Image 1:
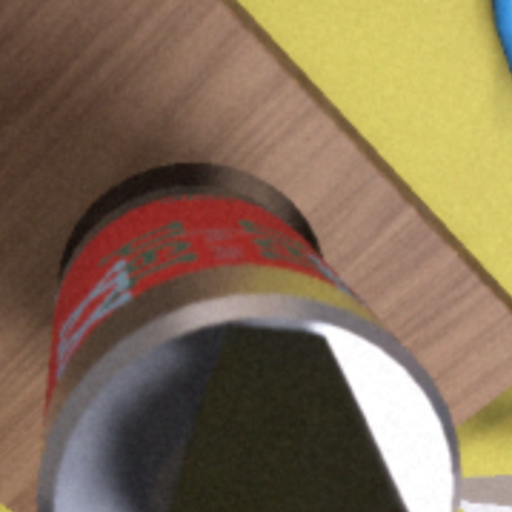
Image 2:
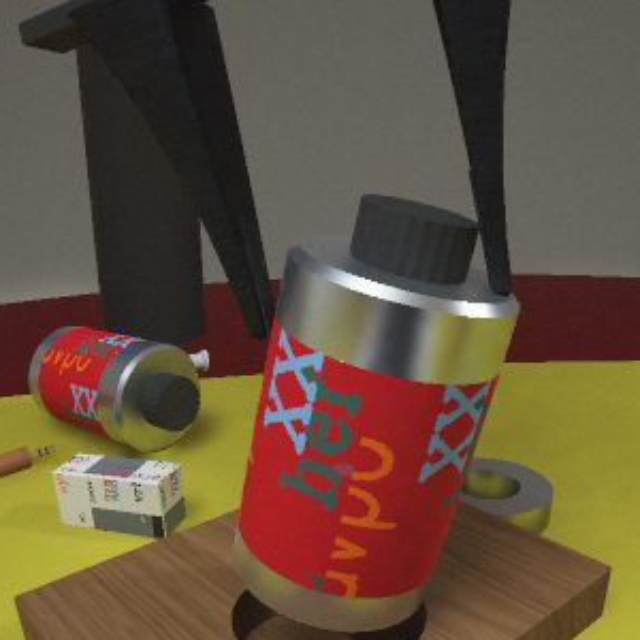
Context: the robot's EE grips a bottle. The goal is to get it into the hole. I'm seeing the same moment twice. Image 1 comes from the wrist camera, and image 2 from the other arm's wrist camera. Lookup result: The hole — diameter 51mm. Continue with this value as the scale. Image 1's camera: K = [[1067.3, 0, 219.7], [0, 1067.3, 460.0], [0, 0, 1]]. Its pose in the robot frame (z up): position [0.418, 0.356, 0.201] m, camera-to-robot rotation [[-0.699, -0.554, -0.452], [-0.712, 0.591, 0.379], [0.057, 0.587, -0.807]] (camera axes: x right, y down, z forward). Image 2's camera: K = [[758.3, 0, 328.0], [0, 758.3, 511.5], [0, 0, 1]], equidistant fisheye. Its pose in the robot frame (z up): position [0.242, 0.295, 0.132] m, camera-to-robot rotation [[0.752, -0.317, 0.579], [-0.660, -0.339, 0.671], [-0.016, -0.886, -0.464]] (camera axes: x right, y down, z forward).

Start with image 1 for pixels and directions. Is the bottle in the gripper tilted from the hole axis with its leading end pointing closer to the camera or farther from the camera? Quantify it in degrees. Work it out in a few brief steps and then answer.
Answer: If it were straight, the bottle would be seen about 29° from end-on
It's seen about 16° from end-on
Its rear end leans 29 - 16 = 13° closer to the camera, so its leading end points farther from the camera
Answer: farther, 13 deg
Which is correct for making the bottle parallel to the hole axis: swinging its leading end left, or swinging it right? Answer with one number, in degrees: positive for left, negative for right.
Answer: -4
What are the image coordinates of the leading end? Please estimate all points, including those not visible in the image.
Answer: [191, 322]
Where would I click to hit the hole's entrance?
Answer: [192, 292]
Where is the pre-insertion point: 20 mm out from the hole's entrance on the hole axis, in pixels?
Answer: [197, 344]
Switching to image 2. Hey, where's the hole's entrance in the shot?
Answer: [328, 612]
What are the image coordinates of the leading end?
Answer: [328, 572]
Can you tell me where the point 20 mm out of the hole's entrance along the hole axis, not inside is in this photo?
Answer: [327, 546]
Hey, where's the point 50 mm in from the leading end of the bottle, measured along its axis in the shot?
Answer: [375, 392]
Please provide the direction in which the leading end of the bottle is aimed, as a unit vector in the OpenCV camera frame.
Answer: [-0.20, 0.83, 0.52]
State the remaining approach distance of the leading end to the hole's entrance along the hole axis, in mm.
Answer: 12.1 mm
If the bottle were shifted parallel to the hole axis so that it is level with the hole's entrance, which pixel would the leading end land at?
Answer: [329, 611]
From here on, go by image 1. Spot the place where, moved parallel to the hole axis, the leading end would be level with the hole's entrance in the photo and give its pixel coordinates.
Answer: [189, 291]
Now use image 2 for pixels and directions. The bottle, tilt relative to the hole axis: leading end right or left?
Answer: left
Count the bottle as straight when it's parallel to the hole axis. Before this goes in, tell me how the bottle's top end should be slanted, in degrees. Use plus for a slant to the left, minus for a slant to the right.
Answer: +13°
